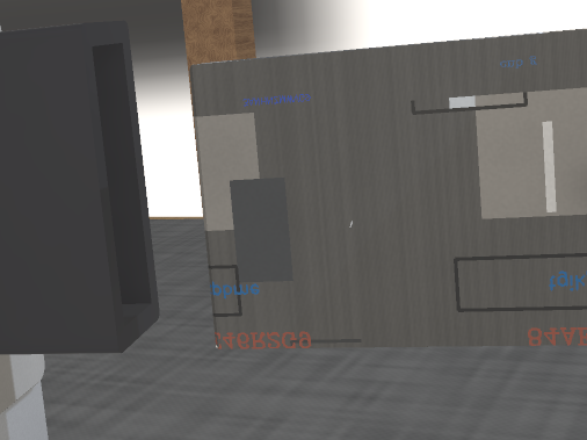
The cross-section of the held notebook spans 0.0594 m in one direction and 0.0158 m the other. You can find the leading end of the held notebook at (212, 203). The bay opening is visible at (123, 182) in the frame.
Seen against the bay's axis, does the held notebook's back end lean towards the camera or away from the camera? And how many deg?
0 deg
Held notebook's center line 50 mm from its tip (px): (451, 191)
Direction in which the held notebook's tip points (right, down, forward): [-0.96, 0.05, 0.28]
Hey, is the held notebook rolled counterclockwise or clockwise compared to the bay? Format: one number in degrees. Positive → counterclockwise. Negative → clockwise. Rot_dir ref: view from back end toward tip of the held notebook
-1
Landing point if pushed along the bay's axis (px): (106, 209)
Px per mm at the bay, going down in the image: 4.4
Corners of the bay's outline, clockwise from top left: (91, 46), (122, 42), (151, 303), (124, 327)
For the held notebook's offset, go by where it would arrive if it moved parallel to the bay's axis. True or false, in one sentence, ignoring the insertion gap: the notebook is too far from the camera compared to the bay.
False, it is not too far from the camera.
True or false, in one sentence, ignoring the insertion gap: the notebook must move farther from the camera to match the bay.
True, it must move farther from the camera.
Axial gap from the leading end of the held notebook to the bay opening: 24 mm
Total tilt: 0 deg
